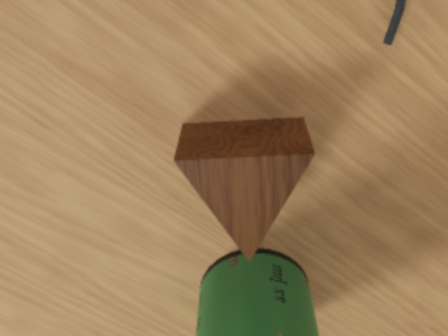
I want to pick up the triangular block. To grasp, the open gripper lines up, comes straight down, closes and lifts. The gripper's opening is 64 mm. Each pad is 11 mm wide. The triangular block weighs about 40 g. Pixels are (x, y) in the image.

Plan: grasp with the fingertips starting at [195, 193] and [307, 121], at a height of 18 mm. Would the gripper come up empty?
No.
